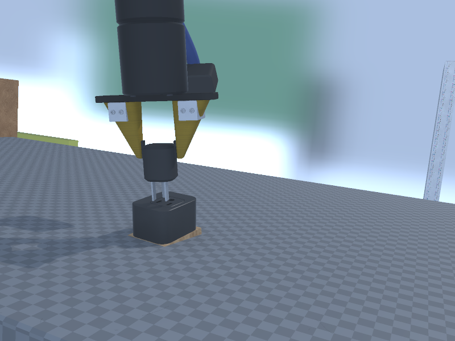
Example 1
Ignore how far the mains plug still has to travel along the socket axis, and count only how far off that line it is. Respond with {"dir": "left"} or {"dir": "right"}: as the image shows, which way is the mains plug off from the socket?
{"dir": "left"}
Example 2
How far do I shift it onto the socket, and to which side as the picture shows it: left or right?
4.5 mm to the right
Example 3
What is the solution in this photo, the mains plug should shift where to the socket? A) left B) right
B
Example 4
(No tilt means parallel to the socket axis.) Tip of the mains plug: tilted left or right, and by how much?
Right by 3°
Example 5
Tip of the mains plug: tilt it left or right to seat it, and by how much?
Left by 3°
